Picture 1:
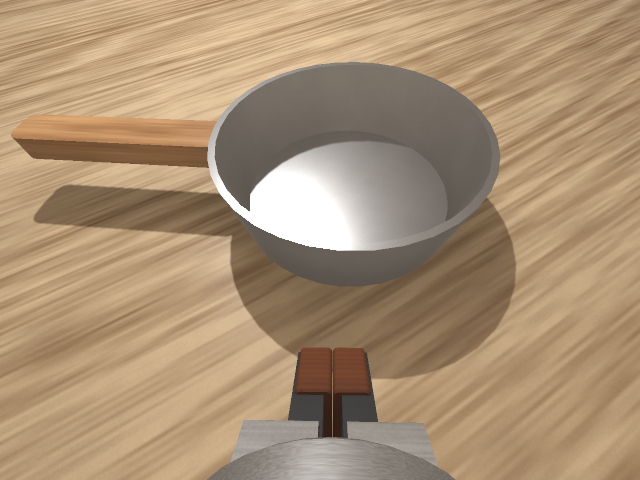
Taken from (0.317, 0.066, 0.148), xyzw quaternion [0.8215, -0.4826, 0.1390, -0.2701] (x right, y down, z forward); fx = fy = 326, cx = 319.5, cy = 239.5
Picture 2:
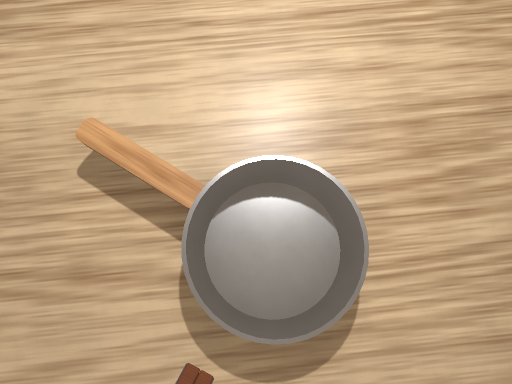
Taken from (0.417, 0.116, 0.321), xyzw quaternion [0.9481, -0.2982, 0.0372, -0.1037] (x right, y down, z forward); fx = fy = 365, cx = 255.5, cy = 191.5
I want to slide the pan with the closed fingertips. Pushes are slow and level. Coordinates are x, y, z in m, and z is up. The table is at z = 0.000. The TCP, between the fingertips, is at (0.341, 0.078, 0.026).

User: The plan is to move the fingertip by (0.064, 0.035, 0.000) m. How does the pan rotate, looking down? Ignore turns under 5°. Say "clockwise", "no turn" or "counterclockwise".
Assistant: no turn

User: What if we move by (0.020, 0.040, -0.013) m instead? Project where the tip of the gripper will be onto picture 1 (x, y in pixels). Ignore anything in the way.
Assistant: (276, 299)
